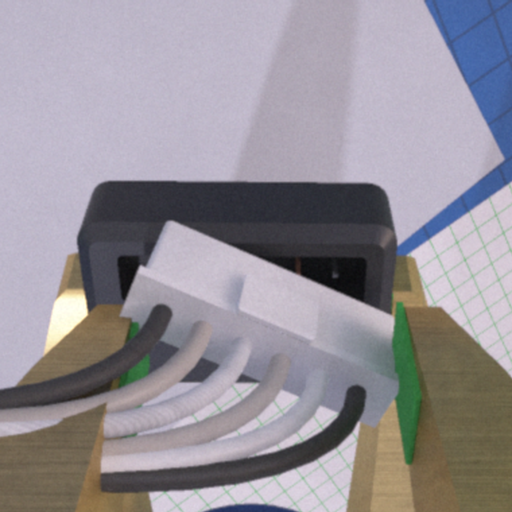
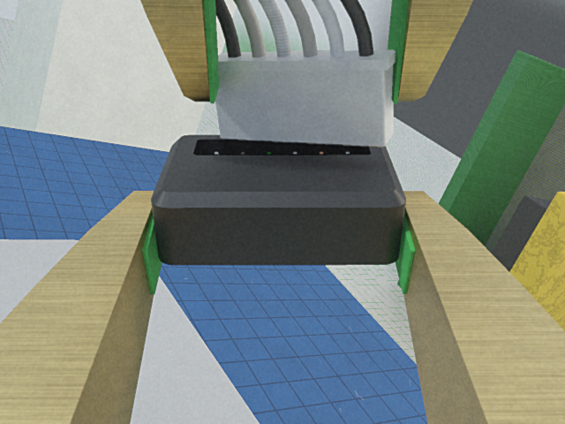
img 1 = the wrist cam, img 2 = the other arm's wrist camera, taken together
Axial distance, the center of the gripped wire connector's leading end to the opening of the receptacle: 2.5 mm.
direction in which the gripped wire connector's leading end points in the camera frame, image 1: [0.09, -0.54, 0.84]
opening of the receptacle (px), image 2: x=282, y=146
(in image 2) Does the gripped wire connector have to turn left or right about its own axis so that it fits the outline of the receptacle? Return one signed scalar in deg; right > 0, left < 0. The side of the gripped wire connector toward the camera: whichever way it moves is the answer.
+23
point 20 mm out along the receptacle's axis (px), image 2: x=282, y=59
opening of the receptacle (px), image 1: x=242, y=280
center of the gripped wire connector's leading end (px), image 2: x=304, y=136
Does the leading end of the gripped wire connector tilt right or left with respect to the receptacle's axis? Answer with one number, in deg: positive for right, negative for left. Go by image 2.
+6
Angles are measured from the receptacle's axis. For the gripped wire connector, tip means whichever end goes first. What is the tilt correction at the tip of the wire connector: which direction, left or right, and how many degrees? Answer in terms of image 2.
Left, 6°
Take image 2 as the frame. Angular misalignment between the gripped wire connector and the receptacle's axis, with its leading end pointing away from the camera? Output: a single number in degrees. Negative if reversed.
-4
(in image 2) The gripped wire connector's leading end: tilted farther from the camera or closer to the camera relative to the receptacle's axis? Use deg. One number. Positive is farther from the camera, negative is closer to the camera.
-4
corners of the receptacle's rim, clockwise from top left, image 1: x=116, y=255, x=367, y=257, x=363, y=304, x=121, y=302
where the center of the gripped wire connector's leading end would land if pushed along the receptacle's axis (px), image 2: x=303, y=146
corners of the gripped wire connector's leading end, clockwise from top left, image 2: x=219, y=139, x=235, y=127, x=394, y=134, x=384, y=147
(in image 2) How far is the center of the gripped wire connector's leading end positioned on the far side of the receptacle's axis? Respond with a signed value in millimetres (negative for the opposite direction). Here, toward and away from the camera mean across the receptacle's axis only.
+0.1
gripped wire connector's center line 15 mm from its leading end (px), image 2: x=298, y=70
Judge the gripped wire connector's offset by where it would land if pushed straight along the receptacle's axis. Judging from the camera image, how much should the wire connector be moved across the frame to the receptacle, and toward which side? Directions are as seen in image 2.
5.0 mm toward the left
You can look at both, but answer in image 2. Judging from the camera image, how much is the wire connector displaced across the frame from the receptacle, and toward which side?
5.0 mm toward the right
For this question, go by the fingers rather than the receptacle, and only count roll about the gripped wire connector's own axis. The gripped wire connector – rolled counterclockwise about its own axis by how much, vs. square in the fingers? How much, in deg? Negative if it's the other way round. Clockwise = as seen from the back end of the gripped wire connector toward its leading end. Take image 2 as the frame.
-23
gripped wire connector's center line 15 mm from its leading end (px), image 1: x=263, y=341
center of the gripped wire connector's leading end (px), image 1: x=273, y=289
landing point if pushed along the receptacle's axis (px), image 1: x=273, y=280
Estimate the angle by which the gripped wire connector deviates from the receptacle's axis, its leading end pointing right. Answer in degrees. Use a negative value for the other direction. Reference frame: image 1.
+6
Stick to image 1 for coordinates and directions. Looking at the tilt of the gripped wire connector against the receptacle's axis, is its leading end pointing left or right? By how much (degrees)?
right, 6°
